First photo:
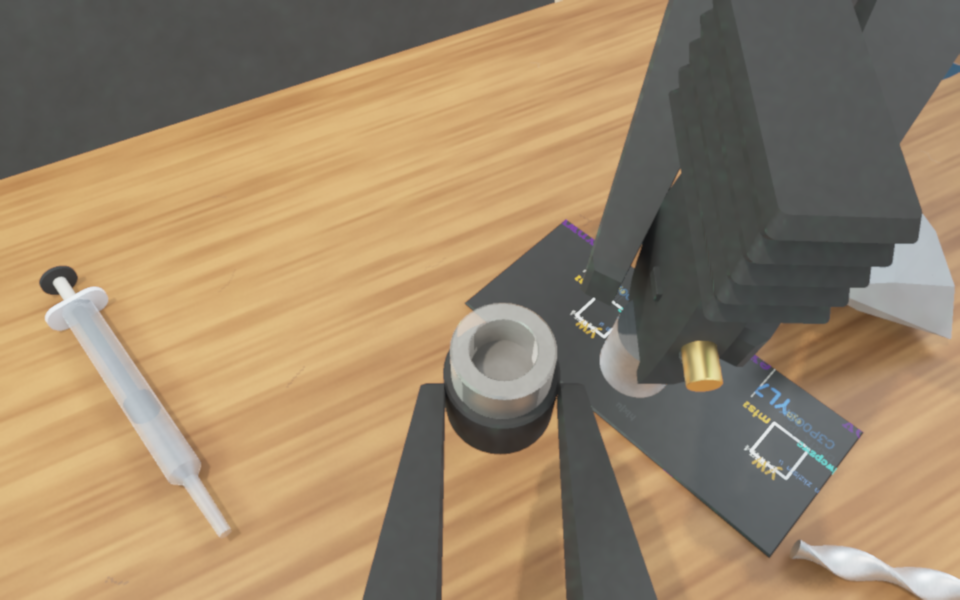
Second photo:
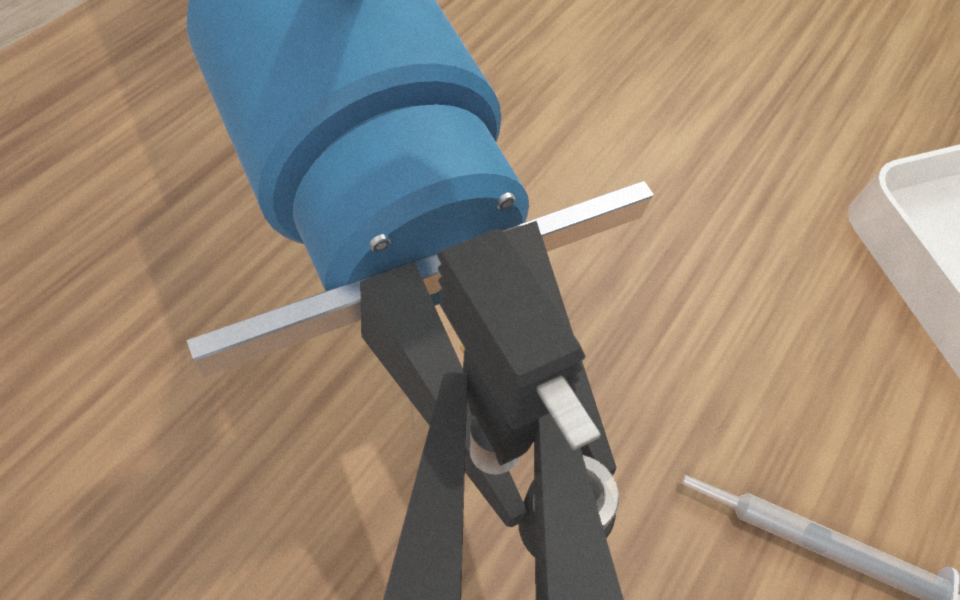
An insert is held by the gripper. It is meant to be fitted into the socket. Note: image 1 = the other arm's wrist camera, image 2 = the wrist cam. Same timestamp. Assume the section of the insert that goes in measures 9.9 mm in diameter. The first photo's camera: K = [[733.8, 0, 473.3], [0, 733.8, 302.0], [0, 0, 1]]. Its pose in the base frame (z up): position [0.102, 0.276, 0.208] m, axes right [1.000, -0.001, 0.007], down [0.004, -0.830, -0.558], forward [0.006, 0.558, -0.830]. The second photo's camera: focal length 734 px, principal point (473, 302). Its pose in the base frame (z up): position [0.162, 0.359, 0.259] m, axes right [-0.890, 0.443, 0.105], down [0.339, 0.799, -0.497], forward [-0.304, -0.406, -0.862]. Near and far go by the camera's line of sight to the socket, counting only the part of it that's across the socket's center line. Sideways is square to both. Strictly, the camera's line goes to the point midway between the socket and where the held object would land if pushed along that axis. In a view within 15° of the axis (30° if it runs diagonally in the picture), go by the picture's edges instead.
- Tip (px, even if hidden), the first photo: (634, 364)
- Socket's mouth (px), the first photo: (503, 348)
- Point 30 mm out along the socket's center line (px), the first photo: (511, 246)
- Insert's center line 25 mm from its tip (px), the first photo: (692, 274)
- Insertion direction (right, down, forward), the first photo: [0.00, 0.49, 0.87]
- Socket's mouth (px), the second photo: (579, 491)
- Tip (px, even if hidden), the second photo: (494, 451)
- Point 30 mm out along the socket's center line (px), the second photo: (611, 435)
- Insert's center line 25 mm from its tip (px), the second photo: (499, 392)
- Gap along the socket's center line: 17 mm
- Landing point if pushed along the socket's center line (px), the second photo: (486, 481)
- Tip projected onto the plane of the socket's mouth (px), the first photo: (614, 409)
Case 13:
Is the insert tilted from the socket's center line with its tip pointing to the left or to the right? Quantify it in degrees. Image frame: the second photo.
4 degrees right
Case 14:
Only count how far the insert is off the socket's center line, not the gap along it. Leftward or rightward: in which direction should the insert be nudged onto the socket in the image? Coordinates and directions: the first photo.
Leftward
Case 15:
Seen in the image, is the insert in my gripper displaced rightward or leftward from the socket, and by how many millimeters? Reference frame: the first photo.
Rightward, 19 mm
